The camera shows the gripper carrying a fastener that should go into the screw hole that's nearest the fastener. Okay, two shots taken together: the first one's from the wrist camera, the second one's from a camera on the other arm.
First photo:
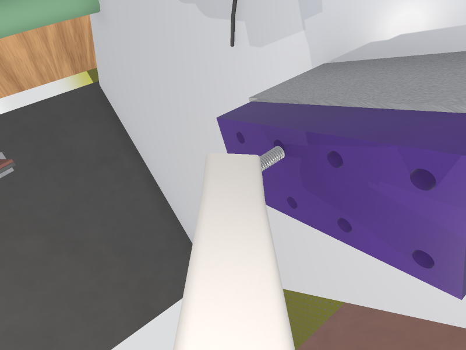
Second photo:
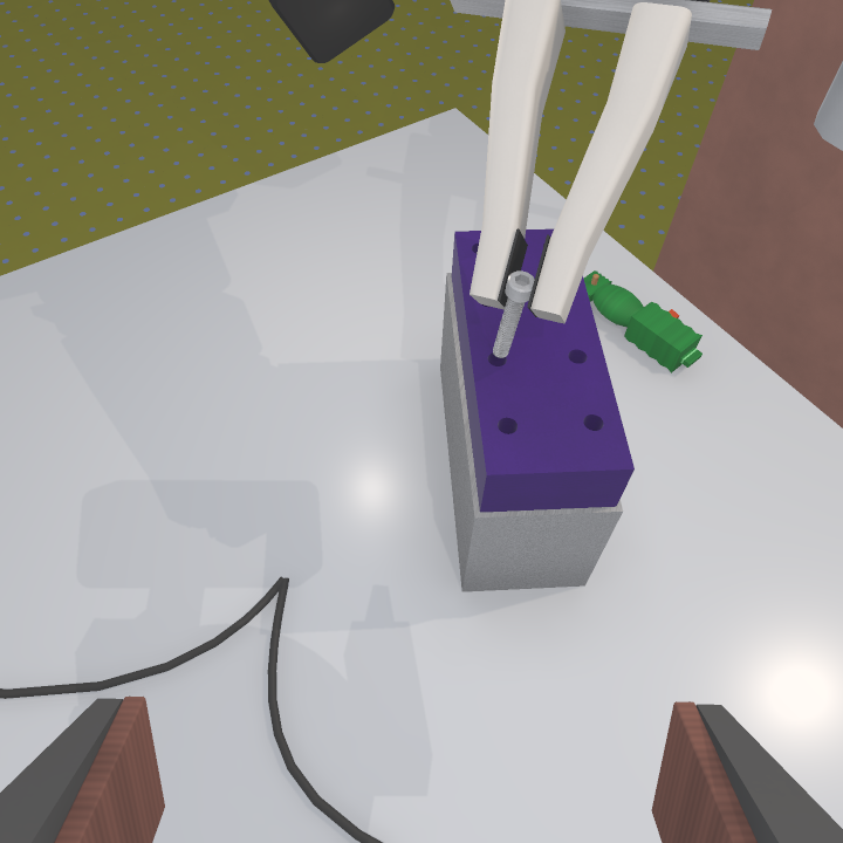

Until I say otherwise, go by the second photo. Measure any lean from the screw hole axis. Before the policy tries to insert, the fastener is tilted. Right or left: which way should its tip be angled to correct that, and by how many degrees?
Right, 5 degrees

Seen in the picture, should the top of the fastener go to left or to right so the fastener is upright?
left

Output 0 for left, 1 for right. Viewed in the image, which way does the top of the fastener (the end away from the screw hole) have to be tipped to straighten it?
0

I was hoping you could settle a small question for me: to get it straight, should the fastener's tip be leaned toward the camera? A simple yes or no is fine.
Yes

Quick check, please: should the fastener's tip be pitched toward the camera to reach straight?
Yes

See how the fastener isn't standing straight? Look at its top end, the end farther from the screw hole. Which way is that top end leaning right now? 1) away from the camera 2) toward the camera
2

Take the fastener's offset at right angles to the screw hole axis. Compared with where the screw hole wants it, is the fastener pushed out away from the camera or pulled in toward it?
Pushed out

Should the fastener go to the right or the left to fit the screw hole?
It should go to the left.

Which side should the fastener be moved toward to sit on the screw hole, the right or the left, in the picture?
left
